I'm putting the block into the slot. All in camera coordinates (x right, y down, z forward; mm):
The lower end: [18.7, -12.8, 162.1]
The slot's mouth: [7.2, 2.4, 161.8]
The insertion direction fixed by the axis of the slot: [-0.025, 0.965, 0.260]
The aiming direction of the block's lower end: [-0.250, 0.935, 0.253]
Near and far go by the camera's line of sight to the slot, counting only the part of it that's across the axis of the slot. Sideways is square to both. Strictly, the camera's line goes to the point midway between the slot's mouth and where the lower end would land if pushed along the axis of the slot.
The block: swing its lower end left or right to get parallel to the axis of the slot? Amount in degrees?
Right, 13 degrees

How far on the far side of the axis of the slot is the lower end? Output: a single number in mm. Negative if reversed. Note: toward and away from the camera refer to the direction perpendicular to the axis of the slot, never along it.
5.3

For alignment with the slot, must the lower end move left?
Yes
